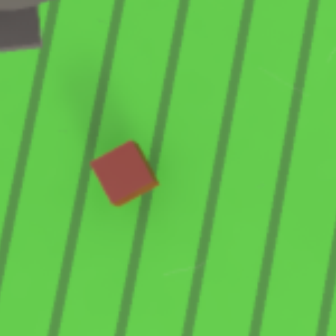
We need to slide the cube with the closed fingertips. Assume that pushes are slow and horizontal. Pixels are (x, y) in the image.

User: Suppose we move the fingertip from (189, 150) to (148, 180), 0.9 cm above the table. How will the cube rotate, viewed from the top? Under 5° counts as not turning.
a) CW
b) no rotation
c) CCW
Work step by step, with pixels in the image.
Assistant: In the image, it goes mostly left.
The center of mass is at (125, 173).
The push's line passes below the center of mass.
Pushing left, below the center of mass, turns it clockwise.
Answer: a
